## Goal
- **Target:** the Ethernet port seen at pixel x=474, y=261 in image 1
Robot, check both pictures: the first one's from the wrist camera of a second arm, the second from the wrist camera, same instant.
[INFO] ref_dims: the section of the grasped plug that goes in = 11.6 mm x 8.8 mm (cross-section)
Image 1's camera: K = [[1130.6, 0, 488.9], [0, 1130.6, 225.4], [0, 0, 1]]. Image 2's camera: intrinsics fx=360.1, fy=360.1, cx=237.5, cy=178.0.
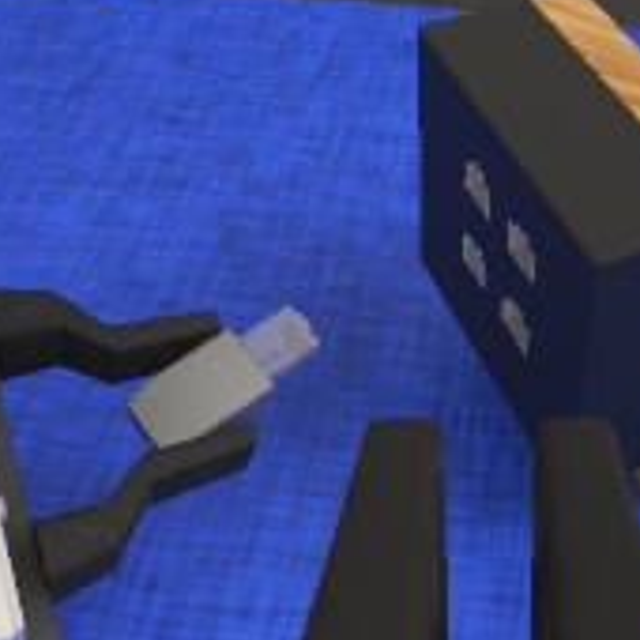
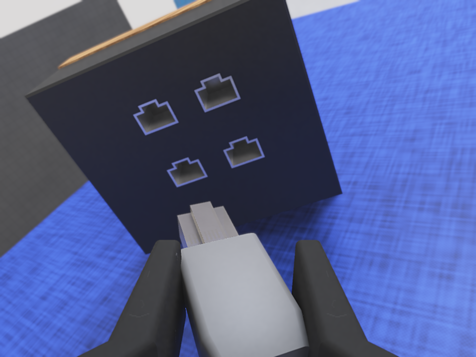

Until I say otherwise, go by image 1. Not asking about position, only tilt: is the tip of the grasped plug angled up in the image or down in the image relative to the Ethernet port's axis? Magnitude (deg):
16 deg up
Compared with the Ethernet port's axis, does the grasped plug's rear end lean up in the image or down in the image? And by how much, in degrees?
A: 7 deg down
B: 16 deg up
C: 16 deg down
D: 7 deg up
C
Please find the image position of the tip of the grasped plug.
(304, 328)
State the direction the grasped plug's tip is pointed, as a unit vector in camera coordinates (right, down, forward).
[0.73, -0.50, 0.47]
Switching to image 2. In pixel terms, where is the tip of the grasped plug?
(201, 220)
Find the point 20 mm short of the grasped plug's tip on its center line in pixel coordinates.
(224, 277)
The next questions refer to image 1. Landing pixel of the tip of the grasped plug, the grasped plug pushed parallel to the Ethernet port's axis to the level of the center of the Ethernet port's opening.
(505, 265)
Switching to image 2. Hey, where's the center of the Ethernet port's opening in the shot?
(187, 173)
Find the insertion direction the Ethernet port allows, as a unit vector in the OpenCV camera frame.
[-0.01, -0.56, 0.83]
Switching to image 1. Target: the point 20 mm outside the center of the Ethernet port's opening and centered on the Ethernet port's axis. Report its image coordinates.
(404, 283)
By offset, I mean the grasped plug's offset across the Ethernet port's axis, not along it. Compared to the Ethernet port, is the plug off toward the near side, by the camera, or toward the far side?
Toward the near side, 21.9 mm.
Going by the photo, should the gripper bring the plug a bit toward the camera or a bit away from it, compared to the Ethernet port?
A bit away from the camera, 21.9 mm.
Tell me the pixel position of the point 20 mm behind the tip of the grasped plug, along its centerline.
(232, 377)
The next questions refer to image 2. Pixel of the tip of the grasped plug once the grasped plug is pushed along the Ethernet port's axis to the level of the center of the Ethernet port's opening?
(211, 129)
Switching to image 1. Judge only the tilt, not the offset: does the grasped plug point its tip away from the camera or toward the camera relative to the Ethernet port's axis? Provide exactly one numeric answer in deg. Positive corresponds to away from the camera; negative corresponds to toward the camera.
9
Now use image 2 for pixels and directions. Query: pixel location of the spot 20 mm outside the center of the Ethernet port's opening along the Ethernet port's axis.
(181, 204)
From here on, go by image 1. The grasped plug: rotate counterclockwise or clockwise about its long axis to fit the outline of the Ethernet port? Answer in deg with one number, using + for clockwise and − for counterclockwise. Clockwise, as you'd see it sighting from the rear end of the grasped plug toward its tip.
-22
